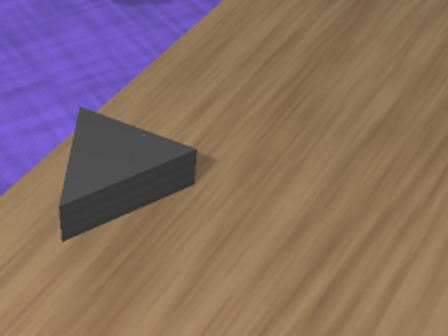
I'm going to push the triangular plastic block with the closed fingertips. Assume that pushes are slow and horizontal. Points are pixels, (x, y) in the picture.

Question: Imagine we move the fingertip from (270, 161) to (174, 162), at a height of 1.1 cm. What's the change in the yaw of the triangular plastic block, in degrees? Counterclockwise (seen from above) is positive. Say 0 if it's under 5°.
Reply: 0

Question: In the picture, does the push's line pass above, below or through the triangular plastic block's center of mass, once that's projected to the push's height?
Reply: Through it

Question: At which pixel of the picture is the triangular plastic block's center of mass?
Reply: (112, 169)

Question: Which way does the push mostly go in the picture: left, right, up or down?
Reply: left
